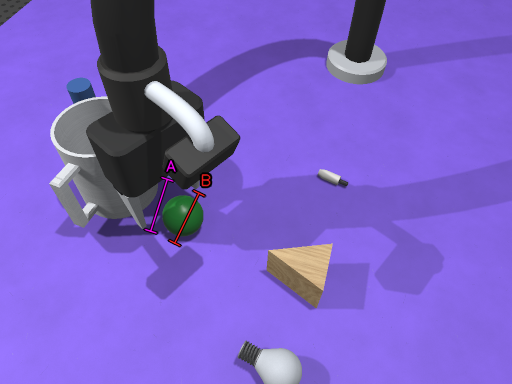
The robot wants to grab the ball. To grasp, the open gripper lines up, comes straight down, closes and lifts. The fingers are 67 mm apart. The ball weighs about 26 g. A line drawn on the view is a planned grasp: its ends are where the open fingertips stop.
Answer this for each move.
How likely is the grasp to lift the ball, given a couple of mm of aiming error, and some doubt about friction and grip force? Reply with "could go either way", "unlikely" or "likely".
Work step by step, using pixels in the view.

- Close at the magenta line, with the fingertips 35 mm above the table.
Open fingertips: [150, 231] and [167, 179]
Way in: clear.
Between the pads: nothing. They close 2 mm to the side of it.
Answer: unlikely
